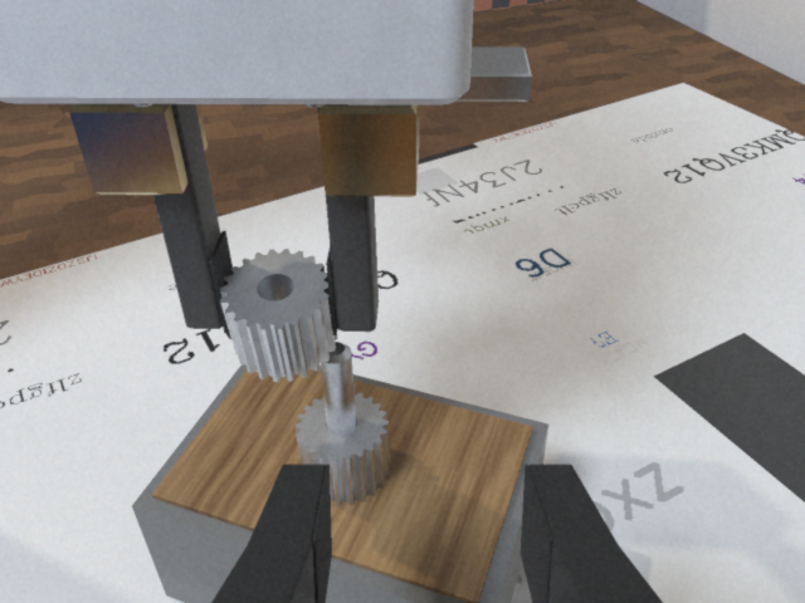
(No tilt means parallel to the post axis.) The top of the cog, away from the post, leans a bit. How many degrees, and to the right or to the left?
2° to the left

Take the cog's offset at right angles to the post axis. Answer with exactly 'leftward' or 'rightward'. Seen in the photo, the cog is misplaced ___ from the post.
leftward

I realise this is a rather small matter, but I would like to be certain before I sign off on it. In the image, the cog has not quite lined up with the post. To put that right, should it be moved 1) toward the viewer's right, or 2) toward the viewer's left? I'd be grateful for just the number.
1

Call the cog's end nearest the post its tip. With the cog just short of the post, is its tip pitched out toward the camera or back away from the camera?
Back away from the camera

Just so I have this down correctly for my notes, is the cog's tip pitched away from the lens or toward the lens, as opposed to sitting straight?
Away
